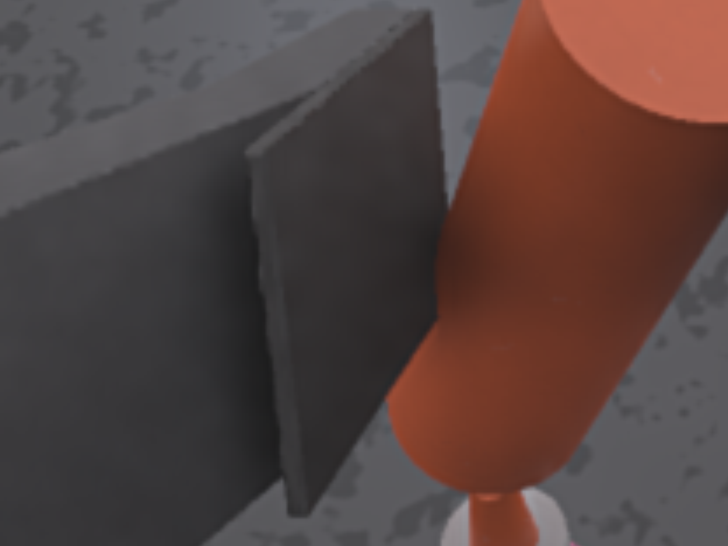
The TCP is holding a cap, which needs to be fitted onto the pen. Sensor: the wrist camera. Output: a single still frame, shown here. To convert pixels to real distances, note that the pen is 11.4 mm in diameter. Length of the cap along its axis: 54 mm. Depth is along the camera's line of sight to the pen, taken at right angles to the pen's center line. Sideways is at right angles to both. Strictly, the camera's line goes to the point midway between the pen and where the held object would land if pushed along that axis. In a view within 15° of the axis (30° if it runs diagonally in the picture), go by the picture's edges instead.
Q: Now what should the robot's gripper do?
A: Swing the cap's rear end 14 deg left and 15 deg away from the camera, pivoting on its bottom. Move the cap 0.001 m left and 0.001 m towards the camera. Then slide it straight on.
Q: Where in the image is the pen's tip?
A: (491, 480)
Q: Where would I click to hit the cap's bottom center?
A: (490, 398)
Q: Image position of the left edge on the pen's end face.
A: (469, 486)
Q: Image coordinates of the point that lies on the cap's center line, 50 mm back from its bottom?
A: (669, 34)
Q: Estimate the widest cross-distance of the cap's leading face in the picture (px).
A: 203 px
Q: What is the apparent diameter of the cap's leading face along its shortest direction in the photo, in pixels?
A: 188 px
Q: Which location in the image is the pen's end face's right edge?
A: (512, 474)
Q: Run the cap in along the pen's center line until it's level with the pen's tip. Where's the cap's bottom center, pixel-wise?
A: (505, 469)
